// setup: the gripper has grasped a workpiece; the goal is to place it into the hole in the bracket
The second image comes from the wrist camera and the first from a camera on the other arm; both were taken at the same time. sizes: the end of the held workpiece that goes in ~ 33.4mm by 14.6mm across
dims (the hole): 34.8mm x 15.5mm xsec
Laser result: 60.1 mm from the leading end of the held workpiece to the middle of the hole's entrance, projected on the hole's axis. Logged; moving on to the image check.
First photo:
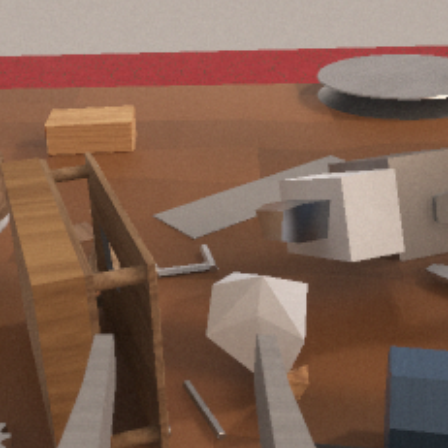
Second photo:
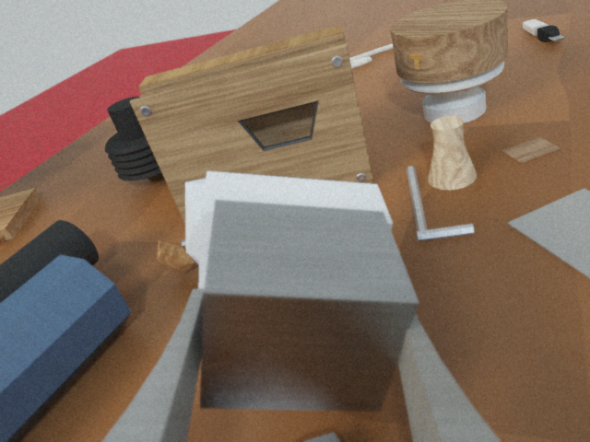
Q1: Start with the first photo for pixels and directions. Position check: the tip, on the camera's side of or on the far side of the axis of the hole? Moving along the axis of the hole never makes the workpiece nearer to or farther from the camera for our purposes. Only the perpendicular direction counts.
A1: Far side
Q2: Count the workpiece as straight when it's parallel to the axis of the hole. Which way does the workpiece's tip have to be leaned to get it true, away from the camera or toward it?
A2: Away
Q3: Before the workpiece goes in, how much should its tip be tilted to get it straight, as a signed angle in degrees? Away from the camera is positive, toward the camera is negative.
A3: +3°
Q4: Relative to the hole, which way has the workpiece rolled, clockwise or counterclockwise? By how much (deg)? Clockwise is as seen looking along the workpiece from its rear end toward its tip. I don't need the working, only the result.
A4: Clockwise, 21°
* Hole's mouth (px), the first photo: [117, 259]
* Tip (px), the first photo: [270, 225]
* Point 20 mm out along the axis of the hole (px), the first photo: [170, 249]
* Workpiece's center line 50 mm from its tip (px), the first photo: [385, 205]
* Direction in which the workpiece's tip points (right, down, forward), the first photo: [-0.95, 0.16, -0.28]
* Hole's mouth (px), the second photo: [282, 128]
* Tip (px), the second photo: [285, 190]
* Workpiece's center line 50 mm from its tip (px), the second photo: [294, 285]
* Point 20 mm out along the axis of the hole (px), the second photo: [282, 147]
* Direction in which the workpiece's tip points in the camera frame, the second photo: [-0.07, -0.56, 0.82]
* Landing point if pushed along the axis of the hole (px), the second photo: [285, 124]
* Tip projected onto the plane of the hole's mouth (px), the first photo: [116, 253]
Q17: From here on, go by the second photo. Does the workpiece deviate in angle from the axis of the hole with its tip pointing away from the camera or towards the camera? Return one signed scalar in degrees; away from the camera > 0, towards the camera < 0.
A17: -1
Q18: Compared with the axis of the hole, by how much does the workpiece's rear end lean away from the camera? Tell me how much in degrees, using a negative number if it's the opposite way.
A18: 1
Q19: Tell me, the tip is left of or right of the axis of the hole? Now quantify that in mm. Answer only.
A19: Right, 1.2 mm
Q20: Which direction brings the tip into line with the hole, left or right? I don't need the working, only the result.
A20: Left
